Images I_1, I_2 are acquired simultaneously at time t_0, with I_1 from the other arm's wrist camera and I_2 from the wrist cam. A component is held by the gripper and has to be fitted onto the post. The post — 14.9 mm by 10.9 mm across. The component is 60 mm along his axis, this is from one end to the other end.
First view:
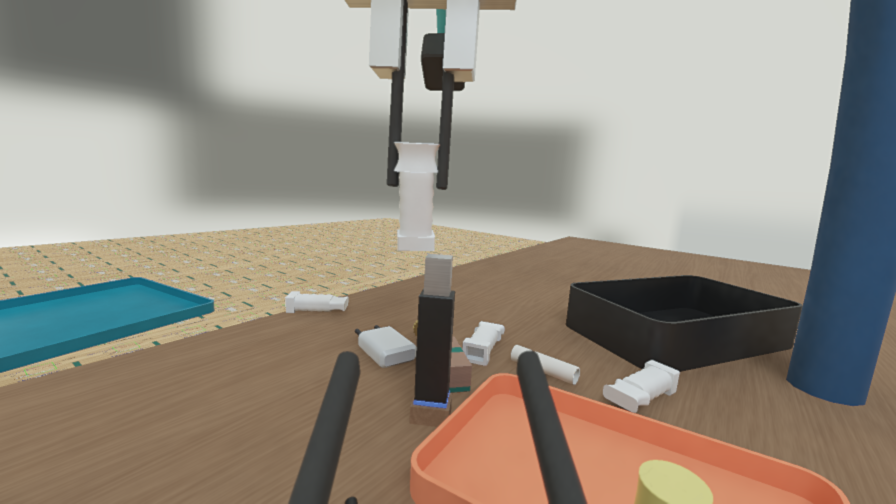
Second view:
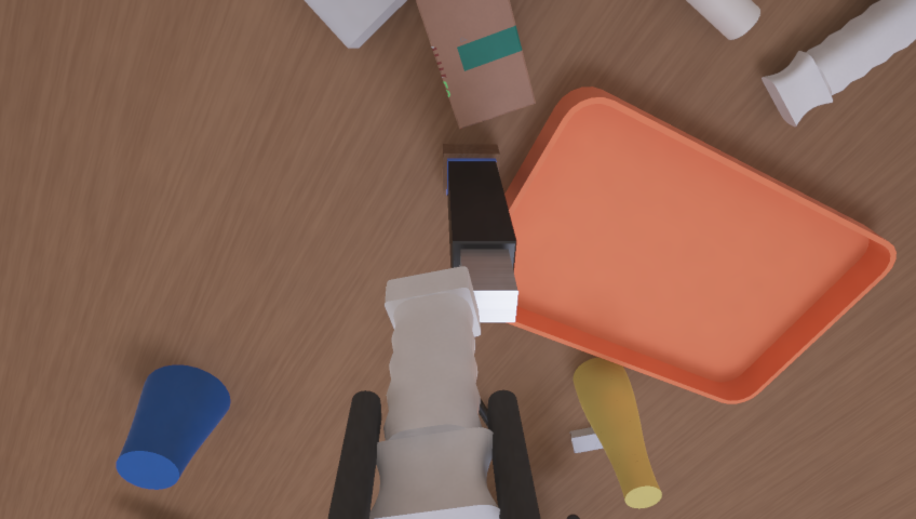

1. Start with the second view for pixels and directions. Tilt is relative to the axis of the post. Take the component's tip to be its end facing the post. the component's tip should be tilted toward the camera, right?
no

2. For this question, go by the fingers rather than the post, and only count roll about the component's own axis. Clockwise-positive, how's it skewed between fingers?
-13.8°

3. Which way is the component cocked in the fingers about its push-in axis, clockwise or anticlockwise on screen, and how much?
anticlockwise, 13.8°

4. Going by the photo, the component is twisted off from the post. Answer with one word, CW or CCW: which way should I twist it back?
CW

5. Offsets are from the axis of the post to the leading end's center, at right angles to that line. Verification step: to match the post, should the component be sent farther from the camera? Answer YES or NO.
YES

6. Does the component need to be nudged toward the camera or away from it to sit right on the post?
Away from it

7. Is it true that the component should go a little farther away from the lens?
Yes

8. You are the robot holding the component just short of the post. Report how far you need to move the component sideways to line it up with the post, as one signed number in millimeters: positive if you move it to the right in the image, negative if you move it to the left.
+15.0 mm

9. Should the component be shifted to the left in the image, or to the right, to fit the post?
It should be shifted to the right.
